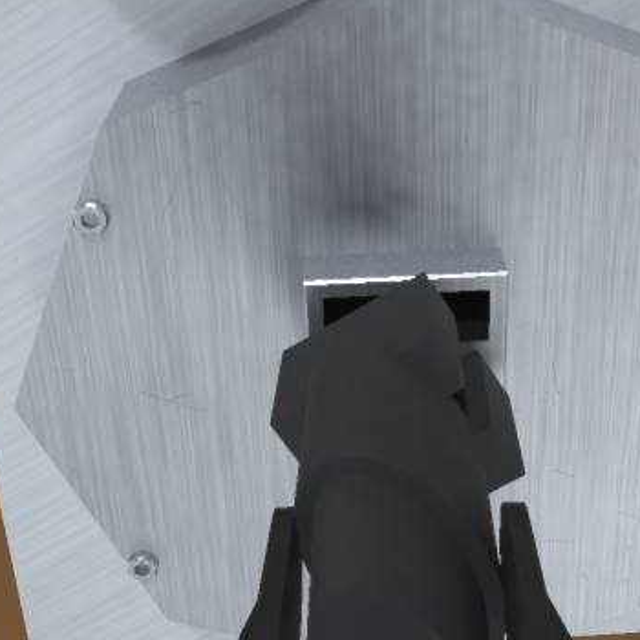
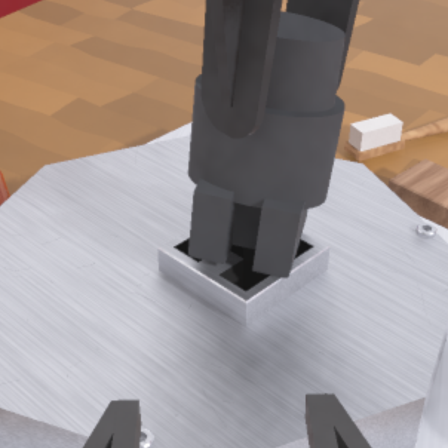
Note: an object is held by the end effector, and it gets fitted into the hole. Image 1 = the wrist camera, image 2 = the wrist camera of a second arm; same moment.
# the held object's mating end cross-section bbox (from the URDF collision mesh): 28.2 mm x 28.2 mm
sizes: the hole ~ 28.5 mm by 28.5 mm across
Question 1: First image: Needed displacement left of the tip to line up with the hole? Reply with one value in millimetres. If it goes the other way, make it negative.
-2.0
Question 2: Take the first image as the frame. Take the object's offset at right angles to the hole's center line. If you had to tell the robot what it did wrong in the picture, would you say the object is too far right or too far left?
I'd say it's too far left.
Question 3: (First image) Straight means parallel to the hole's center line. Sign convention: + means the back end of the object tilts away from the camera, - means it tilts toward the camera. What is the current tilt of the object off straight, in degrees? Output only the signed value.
-5
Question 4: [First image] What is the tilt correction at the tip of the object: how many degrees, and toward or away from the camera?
5° toward the camera
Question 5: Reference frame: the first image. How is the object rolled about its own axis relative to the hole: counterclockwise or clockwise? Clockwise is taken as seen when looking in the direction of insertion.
counterclockwise
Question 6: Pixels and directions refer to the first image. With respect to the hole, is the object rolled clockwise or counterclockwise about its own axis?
counterclockwise
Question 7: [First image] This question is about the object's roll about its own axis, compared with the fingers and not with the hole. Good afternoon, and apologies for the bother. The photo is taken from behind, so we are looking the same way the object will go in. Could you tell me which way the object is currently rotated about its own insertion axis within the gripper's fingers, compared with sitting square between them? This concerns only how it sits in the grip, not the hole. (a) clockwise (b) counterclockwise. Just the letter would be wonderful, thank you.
b
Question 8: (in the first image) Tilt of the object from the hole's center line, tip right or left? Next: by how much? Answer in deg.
right, 3°
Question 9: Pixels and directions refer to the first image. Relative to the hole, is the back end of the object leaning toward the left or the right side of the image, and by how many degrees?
Toward the left side, 3 degrees
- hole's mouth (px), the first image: x=407, y=363
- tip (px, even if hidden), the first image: x=396, y=369
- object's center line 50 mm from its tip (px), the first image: x=402, y=594
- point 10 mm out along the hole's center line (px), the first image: x=412, y=401
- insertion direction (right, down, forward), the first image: [-0.05, -0.36, 0.93]
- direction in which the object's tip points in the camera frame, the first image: [0.00, -0.28, 0.96]
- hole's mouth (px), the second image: x=243, y=246
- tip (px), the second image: x=248, y=239
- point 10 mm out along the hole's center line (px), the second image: x=244, y=217
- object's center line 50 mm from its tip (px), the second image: x=271, y=78
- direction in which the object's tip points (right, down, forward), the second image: [-0.09, 0.77, 0.64]
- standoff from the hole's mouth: 1.5 mm
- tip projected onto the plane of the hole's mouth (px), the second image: x=248, y=243
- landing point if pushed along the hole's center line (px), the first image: x=396, y=364
